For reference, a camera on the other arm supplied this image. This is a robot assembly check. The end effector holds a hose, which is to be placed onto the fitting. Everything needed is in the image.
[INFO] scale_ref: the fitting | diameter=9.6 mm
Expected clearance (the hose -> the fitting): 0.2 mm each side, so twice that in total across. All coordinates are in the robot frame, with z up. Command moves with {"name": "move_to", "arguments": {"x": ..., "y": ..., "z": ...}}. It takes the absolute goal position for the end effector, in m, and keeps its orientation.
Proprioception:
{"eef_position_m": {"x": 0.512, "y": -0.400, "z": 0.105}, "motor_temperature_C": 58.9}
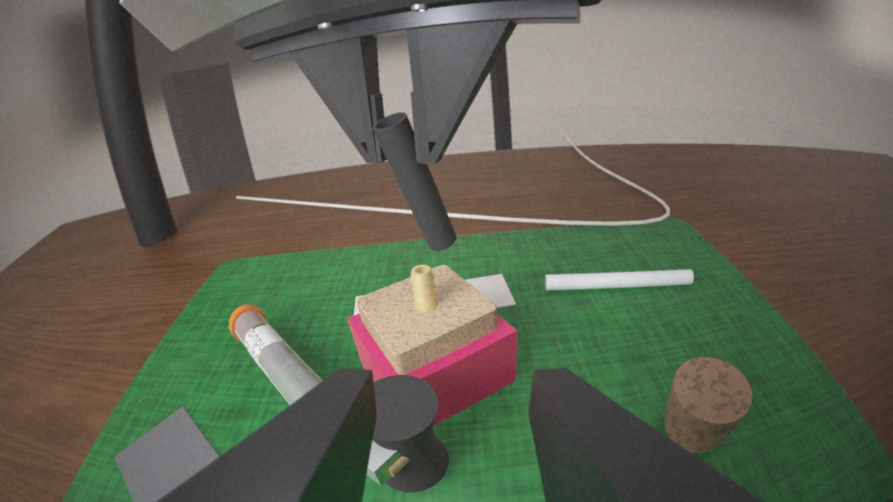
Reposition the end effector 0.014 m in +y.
{"name": "move_to", "arguments": {"x": 0.512, "y": -0.386, "z": 0.105}}
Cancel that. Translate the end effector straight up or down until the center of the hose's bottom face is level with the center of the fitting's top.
{"name": "move_to", "arguments": {"x": 0.512, "y": -0.400, "z": 0.098}}
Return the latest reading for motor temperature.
58.9 C
